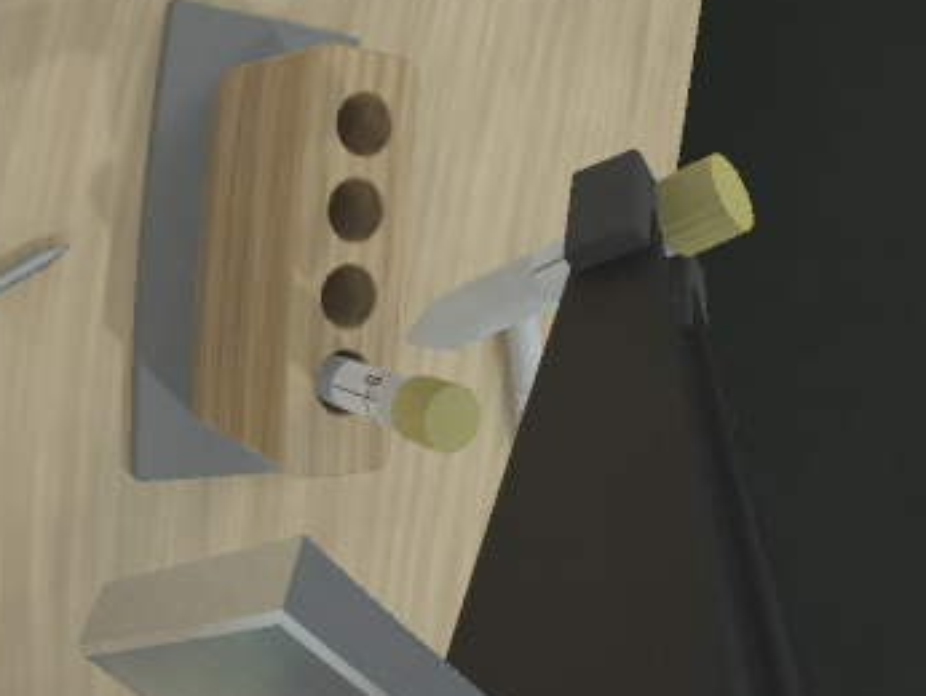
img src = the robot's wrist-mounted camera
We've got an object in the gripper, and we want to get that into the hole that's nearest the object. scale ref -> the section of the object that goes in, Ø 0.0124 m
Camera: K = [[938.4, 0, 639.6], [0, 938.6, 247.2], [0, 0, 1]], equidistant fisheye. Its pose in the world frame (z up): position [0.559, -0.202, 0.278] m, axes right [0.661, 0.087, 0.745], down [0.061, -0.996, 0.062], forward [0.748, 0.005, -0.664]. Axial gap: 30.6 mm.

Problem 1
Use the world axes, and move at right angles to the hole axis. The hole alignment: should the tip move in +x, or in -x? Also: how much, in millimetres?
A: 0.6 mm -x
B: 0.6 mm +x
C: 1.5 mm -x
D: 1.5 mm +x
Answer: D
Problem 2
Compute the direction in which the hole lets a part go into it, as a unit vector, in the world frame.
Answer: [0.00, 0.00, -1.00]
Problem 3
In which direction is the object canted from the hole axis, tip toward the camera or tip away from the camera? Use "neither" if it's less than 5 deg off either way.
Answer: toward
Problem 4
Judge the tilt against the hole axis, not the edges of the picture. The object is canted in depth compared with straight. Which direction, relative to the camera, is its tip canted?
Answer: Toward the camera
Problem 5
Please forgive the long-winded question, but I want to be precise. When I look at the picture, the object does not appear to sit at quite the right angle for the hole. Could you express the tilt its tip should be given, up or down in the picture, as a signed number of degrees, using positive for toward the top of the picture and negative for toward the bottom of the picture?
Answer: +28°
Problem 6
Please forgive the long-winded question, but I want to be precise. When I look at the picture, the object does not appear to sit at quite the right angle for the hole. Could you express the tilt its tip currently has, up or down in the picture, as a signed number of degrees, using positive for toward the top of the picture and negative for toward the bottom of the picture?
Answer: -28°
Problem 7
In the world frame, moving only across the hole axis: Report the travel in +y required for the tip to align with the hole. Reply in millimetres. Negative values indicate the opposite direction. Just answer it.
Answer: +6.6
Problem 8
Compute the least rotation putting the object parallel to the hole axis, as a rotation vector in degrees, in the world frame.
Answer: [26, -12, 0]
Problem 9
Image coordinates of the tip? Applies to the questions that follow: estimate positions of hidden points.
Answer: [410, 340]
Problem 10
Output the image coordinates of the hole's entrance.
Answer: [350, 297]
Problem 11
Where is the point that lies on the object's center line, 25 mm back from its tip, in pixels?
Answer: [492, 302]
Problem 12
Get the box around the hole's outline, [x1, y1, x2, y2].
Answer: [322, 264, 376, 328]
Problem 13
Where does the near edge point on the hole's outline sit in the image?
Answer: [323, 290]
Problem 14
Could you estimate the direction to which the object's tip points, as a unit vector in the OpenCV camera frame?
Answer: [-0.82, 0.37, 0.43]
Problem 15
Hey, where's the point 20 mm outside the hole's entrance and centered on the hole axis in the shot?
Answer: [392, 305]
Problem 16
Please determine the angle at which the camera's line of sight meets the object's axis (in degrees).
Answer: 50
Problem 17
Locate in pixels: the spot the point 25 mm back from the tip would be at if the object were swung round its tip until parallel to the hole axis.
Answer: [479, 356]
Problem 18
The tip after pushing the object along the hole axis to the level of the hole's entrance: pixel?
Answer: [343, 323]
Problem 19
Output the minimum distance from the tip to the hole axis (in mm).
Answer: 6.8
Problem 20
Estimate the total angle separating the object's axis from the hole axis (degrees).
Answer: 29
